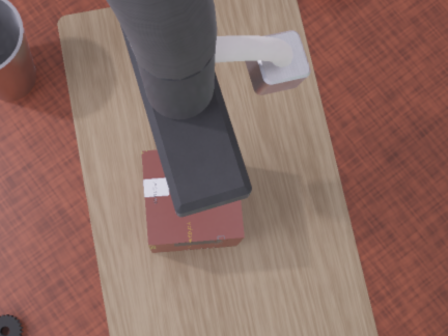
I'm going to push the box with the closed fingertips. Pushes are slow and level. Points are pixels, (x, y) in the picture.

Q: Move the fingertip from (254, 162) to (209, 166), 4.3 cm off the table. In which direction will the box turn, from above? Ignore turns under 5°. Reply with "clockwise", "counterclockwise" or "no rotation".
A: counterclockwise

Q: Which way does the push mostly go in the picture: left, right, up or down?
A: left
